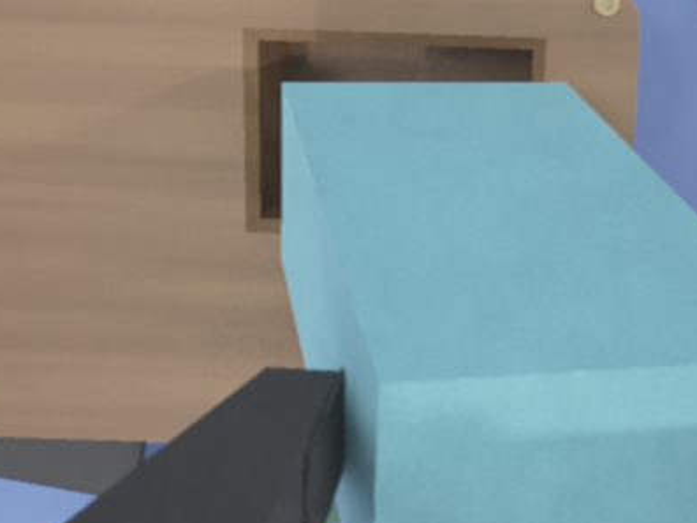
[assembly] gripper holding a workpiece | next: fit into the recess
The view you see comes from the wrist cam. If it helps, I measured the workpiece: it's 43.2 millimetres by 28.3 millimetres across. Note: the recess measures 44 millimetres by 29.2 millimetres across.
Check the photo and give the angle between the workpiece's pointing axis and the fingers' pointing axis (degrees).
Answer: 19°

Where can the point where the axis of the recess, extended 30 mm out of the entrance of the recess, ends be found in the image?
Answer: (372, 167)

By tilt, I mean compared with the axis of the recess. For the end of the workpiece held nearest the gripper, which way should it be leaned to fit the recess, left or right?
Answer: left

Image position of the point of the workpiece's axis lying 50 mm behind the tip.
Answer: (503, 317)

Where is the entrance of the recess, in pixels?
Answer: (393, 137)

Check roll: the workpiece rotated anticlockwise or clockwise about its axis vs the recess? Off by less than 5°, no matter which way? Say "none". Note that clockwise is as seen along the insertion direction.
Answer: none

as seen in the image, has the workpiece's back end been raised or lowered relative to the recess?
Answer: it's been lowered.

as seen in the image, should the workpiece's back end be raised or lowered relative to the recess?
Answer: it should be raised.

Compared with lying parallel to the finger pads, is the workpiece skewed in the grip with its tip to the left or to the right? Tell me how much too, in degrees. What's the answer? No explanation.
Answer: Left, 16°

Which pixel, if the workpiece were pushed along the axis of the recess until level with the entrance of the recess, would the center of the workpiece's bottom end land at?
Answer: (427, 161)

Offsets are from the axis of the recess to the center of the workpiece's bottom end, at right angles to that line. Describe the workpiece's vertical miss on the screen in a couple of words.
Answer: Too far down

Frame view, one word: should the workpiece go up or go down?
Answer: up

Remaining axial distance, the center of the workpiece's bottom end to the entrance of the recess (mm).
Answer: Hard to tell when looking along the axis: about 0 to 17 mm. A look from the side would help.

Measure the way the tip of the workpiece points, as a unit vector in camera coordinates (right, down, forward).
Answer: [-0.25, -0.41, 0.88]

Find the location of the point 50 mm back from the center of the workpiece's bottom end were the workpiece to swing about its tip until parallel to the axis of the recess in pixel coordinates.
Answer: (391, 243)

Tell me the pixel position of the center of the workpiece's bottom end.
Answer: (423, 171)

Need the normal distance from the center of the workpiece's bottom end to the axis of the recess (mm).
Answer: 7 mm
